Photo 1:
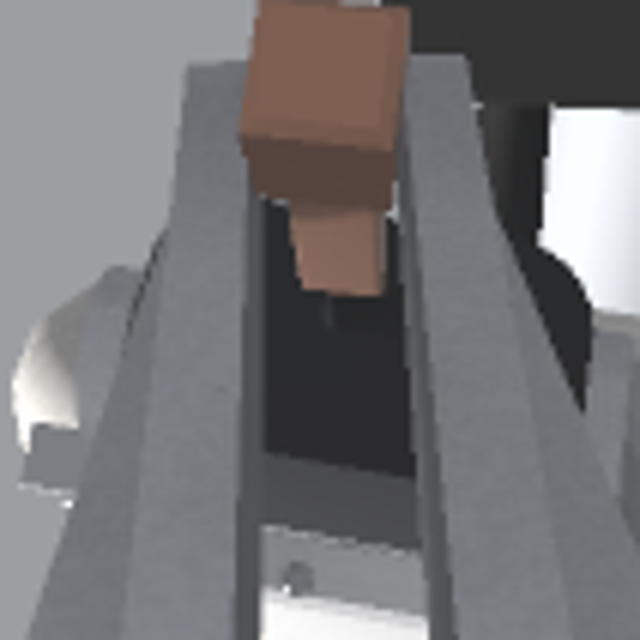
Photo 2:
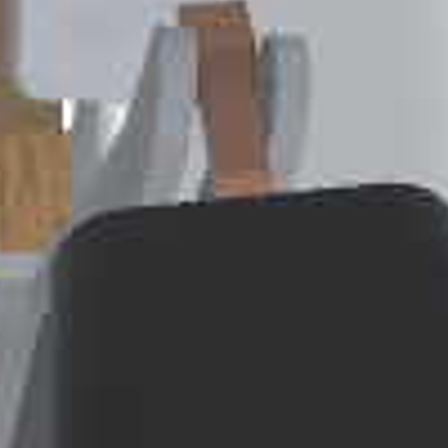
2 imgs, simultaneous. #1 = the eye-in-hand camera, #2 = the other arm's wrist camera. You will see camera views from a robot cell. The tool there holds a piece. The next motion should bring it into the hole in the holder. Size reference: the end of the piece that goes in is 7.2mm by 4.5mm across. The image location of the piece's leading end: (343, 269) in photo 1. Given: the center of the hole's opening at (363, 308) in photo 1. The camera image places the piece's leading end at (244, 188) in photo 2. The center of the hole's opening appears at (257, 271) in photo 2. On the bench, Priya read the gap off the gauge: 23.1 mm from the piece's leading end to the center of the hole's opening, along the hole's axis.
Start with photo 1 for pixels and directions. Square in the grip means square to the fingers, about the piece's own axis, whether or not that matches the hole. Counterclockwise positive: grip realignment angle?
+9°
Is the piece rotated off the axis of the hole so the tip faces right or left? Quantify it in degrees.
0 deg
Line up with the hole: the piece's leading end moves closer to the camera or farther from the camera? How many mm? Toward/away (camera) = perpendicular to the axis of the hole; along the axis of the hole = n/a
farther, 2.7 mm
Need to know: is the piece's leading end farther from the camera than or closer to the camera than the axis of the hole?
closer
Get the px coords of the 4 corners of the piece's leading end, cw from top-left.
(306, 240), (387, 250), (381, 298), (299, 288)
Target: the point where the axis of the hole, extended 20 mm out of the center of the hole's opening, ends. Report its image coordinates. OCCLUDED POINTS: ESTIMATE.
(360, 248)
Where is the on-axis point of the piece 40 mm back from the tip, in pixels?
(327, 105)
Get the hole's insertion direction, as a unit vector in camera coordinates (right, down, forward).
[0.12, 0.37, 0.92]
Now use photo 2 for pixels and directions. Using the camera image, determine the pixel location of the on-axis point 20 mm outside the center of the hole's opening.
(237, 180)
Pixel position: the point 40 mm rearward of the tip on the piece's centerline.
(215, 52)
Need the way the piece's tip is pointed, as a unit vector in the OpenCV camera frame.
[0.06, 0.58, -0.81]
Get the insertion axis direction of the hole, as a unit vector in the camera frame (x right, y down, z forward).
[0.06, 0.58, -0.81]
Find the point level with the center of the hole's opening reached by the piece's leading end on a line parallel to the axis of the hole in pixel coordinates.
(267, 294)
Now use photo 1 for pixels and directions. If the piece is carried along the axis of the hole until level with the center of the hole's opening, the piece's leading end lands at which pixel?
(349, 335)
